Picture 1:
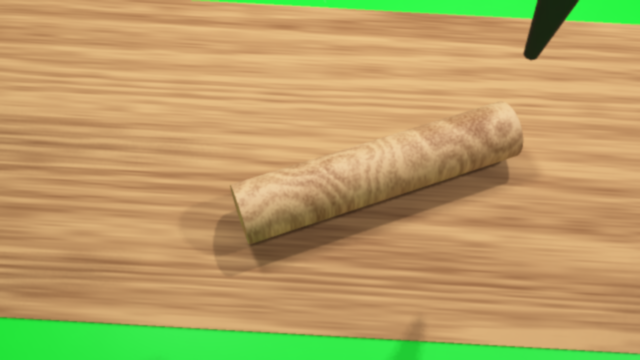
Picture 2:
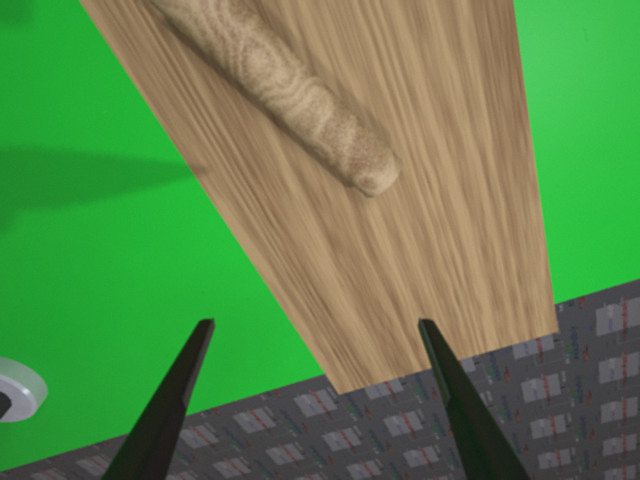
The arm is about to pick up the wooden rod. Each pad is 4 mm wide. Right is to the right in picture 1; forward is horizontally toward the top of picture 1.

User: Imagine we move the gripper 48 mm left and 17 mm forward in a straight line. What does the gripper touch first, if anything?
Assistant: Nothing
